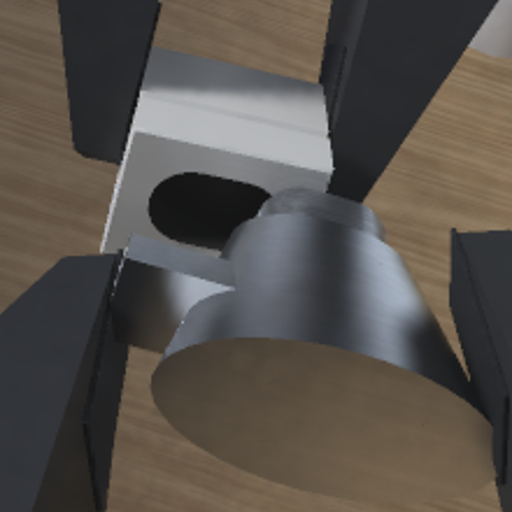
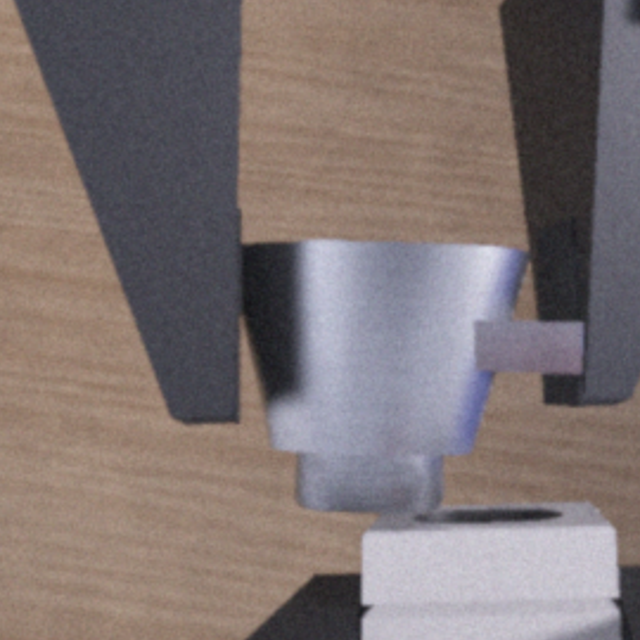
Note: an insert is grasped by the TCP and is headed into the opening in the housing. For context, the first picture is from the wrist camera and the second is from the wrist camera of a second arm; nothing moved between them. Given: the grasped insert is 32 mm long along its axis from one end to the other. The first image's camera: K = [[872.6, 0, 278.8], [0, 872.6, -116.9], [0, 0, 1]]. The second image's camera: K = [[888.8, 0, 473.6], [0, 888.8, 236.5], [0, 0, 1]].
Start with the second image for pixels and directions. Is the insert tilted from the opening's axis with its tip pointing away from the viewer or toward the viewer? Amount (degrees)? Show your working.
Tip at (368, 504)
30 mm back along its center line: (377, 264)
If it were straight, that would be at (366, 265)
The difference has a component of 1.5 px toward the viewer
At about 1.15 px/mm, that's 1.5 / 1.15 = 1.3 mm
Its rear end leans asin(1.3 / 30) = 2° that way, so its tip points away from the viewer
=> Away, 2 deg
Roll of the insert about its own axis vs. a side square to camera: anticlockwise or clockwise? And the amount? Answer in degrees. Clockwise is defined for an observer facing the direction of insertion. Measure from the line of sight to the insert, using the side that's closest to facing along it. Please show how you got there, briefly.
Across its tip, its midline runs from (299, 502) to (438, 507)
Square to the camera, that would run from (297, 504) to (438, 504)
So it's rolled about 9° clockwise
=> Clockwise, 9 deg
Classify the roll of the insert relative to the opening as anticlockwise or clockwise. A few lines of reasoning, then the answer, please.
Across its tip, its midline runs from (299, 502) to (438, 507)
Matched to the opening, that would run from (298, 502) to (439, 506)
So it's rolled about 2° clockwise
=> Clockwise
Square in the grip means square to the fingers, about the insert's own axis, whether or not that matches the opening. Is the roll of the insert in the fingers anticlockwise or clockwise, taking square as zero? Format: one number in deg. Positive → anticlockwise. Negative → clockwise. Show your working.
Across its tip, its midline runs from (299, 502) to (438, 507)
Square in the fingers, that would run from (297, 506) to (436, 502)
So it's rolled about 21° clockwise
=> -21
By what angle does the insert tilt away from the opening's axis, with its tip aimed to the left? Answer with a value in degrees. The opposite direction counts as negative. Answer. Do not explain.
+3
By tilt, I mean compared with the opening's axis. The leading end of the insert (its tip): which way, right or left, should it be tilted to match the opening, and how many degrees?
Right, 3°
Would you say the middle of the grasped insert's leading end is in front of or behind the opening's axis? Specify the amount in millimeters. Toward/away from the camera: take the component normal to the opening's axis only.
In front, 2.2 mm
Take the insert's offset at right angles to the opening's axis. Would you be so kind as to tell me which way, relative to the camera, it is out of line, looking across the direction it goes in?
Toward the camera
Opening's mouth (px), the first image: (214, 213)
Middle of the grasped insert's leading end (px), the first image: (320, 227)
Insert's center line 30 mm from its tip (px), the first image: (328, 409)
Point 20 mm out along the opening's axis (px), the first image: (207, 326)
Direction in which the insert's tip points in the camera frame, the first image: [0.02, -0.28, 0.96]
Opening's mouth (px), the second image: (487, 515)
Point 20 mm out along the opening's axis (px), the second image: (483, 357)
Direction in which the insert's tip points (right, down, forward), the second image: [-0.02, 0.99, -0.12]
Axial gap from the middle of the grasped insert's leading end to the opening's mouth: 2.2 mm
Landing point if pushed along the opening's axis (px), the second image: (368, 522)
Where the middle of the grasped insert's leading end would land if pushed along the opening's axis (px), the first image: (319, 217)
